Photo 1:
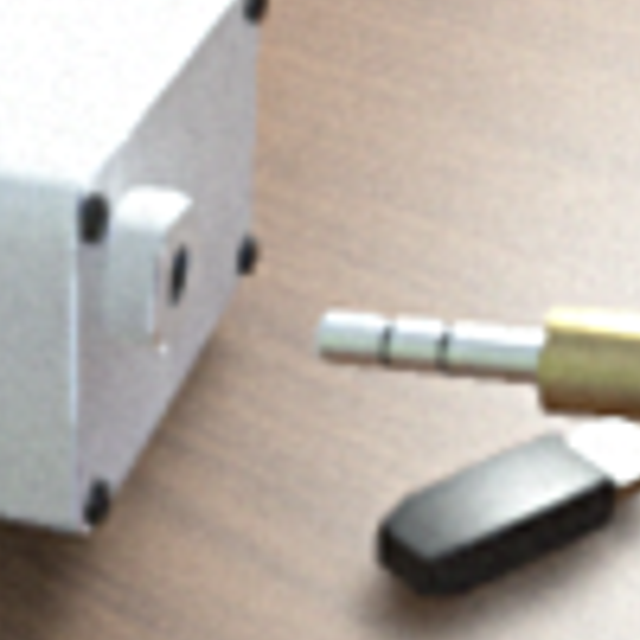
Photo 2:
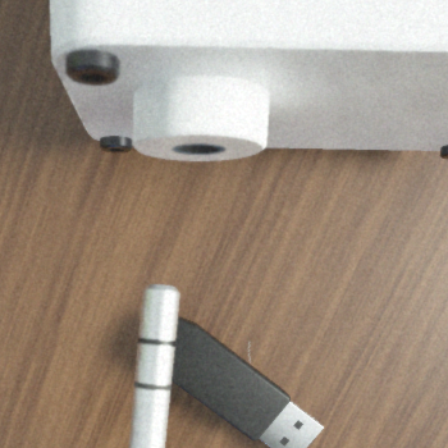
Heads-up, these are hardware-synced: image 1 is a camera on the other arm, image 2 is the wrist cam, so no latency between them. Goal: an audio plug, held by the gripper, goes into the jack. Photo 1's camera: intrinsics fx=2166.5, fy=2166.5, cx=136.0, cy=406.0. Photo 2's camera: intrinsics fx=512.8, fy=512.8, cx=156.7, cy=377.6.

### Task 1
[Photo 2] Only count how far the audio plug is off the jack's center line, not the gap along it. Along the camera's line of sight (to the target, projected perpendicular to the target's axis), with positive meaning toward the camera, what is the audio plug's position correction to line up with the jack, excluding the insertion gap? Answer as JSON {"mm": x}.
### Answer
{"mm": 1.9}

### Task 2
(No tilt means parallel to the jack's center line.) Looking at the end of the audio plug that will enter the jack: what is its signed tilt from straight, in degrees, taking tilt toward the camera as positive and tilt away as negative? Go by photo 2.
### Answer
-8°

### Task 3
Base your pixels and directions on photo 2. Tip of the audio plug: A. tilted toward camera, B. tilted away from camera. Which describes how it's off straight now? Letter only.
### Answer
B

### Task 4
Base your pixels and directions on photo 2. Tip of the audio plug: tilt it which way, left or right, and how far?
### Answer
4° to the left

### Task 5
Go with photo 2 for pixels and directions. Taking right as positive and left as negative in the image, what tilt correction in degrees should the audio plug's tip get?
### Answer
-4°

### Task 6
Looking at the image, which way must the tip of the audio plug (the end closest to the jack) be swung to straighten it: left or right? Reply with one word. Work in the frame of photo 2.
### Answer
left

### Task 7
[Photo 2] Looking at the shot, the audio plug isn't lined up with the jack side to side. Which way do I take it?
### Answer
Right

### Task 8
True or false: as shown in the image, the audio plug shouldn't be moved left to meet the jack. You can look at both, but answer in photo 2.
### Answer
True
